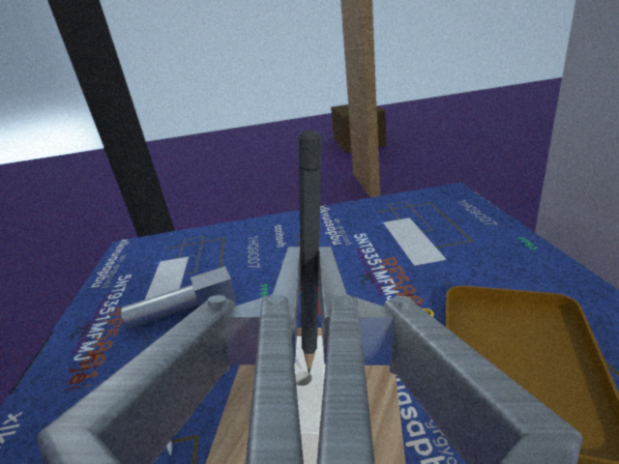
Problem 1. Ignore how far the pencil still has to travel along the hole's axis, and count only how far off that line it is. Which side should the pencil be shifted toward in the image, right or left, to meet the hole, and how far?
Left, 4 mm
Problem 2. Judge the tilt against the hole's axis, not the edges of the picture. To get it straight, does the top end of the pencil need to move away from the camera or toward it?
Away
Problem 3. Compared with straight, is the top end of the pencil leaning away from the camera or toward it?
Toward
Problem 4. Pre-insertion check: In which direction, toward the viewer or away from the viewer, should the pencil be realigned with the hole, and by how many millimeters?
Away from the viewer, 3 mm
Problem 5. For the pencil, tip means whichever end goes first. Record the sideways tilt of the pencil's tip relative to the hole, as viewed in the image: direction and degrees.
Left, 6°
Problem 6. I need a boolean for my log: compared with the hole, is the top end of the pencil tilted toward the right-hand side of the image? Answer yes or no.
yes
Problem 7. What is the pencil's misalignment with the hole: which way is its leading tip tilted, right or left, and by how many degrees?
Left, 6 degrees
